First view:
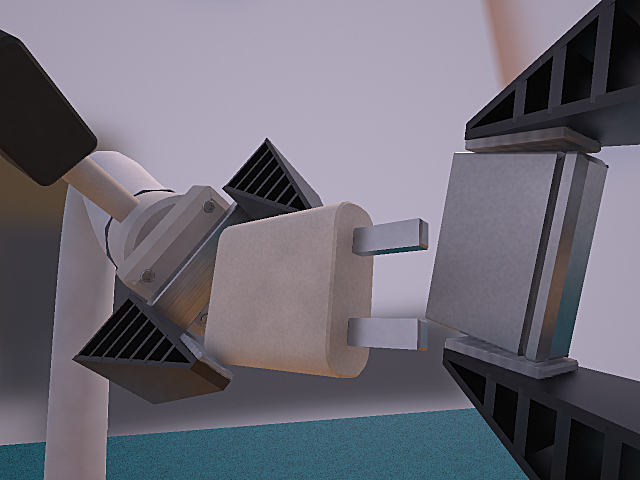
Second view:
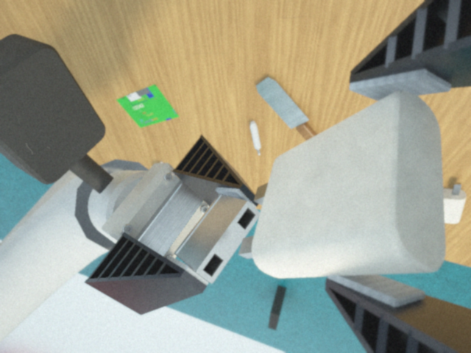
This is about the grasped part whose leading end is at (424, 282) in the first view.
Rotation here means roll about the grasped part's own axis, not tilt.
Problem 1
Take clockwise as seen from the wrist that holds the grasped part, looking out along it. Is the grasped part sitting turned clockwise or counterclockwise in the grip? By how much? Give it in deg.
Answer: 23.8 degrees clockwise
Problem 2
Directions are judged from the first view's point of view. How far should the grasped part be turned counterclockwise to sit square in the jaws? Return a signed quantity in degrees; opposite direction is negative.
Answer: -23.8
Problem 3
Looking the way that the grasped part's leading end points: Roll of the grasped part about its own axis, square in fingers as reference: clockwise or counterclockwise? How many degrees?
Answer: 23.8 degrees clockwise
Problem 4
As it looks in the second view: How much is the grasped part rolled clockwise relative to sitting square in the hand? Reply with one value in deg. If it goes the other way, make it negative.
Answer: 23.8
